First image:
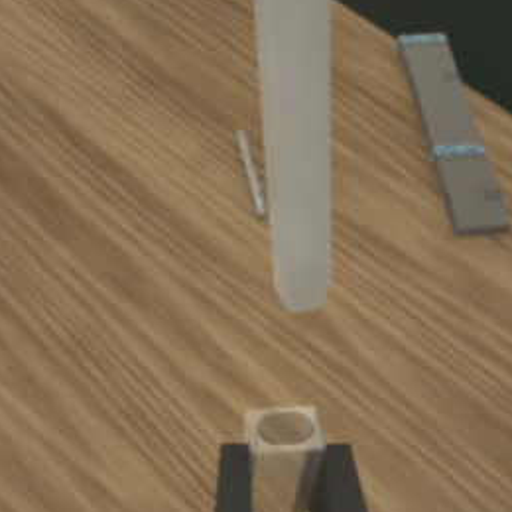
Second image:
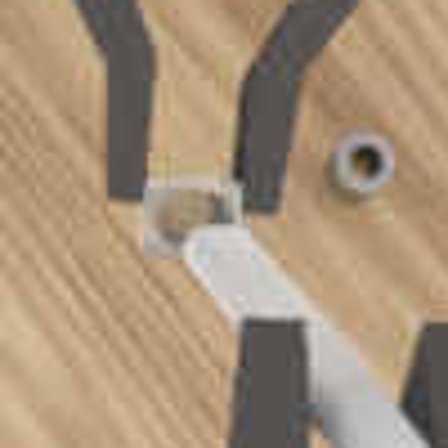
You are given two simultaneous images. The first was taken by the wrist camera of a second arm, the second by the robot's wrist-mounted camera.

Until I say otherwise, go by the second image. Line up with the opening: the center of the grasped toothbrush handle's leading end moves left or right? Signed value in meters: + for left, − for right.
0.0001
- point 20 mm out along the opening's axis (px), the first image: (297, 356)
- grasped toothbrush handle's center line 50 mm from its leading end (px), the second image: (316, 369)
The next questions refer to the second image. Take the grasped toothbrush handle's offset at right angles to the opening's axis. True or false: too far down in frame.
True
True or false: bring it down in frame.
False
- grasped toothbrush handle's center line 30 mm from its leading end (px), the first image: (295, 101)
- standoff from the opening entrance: 0.0300 m
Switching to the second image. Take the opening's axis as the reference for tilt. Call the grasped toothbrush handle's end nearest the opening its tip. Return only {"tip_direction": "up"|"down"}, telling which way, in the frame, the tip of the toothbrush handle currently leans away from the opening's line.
{"tip_direction": "up"}
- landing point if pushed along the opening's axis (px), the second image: (194, 227)
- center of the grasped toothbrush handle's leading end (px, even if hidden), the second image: (211, 240)
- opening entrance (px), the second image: (194, 219)
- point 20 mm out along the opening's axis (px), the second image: (204, 227)
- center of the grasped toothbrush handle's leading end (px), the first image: (303, 306)
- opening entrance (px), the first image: (285, 428)
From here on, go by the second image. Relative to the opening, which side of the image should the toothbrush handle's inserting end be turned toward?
Right
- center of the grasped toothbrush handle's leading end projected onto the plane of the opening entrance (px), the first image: (283, 423)
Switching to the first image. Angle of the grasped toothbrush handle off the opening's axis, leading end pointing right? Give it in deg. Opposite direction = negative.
10.7
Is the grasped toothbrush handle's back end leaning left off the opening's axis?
yes
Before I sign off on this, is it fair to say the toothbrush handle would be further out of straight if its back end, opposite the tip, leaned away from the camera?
Yes
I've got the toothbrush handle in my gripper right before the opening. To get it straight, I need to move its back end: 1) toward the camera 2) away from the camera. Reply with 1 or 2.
1
